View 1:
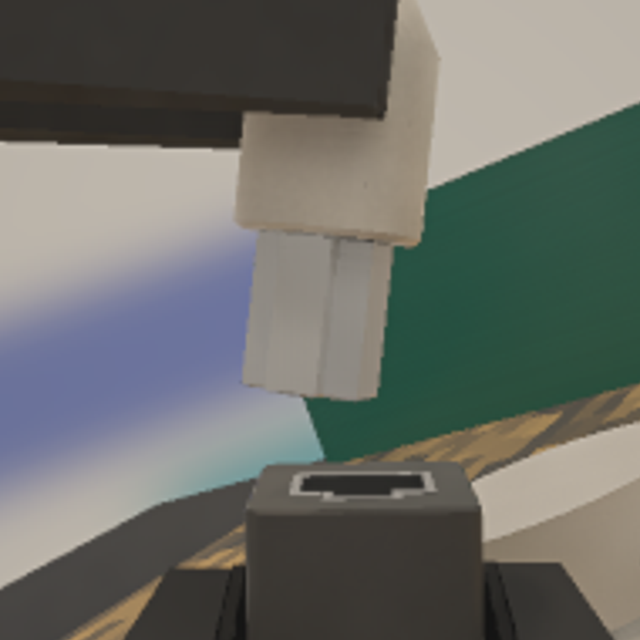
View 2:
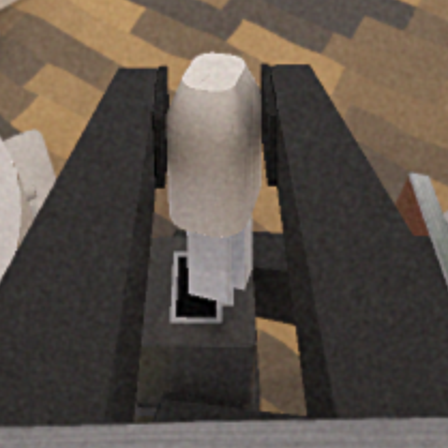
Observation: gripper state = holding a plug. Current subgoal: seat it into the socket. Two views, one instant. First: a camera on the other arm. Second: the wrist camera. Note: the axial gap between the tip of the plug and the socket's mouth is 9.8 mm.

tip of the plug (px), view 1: [309, 391]
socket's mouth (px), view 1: [362, 483]
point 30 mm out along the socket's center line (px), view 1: [356, 182]
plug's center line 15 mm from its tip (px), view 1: [326, 237]
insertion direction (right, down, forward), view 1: [0.02, 1.00, 0.06]
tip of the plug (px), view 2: [217, 272]
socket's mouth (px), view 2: [196, 285]
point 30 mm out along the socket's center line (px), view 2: [199, 161]
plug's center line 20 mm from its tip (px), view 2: [216, 174]
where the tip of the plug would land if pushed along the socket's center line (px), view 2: [216, 311]
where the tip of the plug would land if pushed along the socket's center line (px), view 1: [312, 492]

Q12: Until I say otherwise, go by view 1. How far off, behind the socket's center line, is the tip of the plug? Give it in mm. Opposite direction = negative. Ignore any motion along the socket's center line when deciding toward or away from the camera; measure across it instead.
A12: -3.5

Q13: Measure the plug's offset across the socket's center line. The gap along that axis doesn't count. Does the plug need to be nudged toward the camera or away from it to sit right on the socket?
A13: Away from it

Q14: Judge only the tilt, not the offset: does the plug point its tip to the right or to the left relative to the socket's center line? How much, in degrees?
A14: left, 7.4 degrees

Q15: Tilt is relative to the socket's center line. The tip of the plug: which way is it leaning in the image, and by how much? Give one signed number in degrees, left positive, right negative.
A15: 7.4°

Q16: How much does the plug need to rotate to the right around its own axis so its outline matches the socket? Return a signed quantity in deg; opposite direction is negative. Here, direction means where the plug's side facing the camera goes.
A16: 17.8

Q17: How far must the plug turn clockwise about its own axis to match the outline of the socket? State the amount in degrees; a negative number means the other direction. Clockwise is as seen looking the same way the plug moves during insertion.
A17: -17.8

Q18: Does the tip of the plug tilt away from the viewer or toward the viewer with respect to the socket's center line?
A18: toward

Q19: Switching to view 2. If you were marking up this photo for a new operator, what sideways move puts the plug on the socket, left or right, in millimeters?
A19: Left, 3.7 mm

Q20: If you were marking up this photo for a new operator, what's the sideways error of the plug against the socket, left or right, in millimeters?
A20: Right, 3.7 mm
